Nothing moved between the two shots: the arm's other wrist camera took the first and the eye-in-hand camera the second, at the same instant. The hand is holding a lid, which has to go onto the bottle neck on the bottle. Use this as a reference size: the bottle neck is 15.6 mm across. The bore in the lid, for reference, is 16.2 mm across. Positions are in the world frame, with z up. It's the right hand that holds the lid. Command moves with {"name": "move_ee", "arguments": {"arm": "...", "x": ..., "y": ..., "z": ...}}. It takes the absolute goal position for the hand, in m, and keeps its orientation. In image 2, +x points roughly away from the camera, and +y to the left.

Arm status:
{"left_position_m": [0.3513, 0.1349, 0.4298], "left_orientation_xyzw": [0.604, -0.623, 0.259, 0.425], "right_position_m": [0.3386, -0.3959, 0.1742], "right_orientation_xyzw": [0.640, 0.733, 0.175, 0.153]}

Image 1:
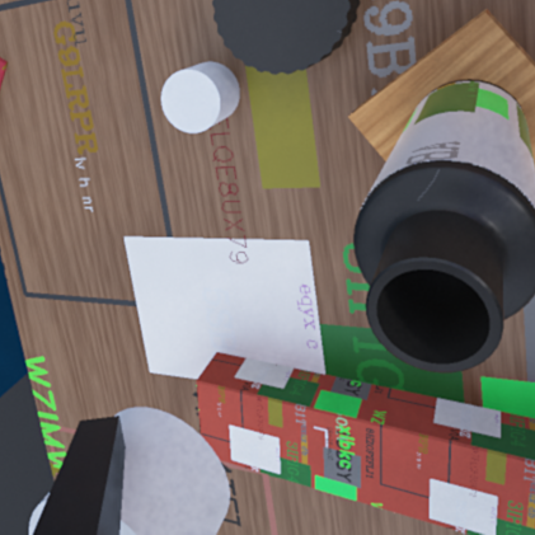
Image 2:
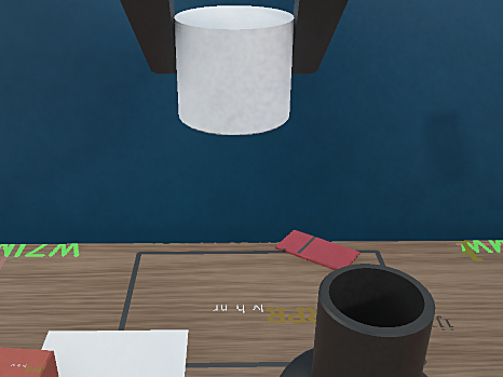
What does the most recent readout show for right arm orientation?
[0.640, 0.733, 0.175, 0.153]
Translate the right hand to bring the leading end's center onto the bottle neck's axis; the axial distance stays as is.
{"name": "move_ee", "arguments": {"arm": "right", "x": 0.3078, "y": -0.4197, "z": 0.1742}}
